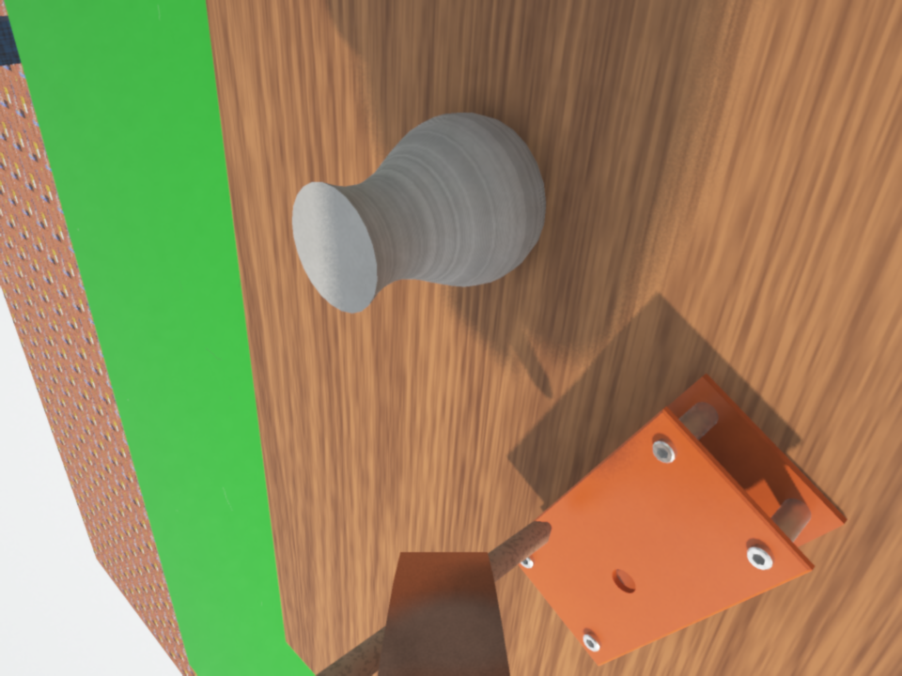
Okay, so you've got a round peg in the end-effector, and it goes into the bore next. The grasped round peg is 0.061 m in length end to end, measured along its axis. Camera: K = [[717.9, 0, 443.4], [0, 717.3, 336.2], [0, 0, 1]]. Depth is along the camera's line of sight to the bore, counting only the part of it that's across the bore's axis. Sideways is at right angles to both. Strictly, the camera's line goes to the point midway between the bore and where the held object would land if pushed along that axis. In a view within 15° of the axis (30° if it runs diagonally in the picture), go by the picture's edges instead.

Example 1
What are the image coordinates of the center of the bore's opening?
[623, 581]
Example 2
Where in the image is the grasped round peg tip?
[547, 526]
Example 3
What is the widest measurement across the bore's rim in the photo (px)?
30 px
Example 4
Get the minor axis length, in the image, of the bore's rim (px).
17 px
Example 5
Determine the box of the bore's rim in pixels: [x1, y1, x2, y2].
[611, 569, 635, 593]
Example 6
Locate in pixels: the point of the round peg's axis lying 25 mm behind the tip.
[468, 584]
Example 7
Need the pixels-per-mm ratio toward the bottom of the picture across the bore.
5.3
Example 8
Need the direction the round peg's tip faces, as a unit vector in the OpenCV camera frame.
[0.69, -0.25, 0.68]
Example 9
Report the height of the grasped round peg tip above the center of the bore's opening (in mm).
4.4 mm
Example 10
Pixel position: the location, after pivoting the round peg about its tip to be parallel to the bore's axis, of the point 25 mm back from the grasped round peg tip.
[465, 597]
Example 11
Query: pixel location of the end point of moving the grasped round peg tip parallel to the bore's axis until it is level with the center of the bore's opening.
[560, 515]
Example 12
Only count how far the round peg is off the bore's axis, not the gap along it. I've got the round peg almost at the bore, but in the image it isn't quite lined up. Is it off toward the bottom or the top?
top
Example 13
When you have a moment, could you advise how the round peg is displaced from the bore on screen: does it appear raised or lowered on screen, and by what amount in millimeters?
Raised, 17.9 mm
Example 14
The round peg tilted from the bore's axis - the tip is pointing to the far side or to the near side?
Far side
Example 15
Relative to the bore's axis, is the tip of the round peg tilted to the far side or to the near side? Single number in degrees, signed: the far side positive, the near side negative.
8
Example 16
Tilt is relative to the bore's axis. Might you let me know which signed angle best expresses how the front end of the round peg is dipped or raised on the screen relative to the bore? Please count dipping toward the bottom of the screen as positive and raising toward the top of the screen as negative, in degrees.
+3°
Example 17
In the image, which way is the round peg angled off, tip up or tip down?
Tip down
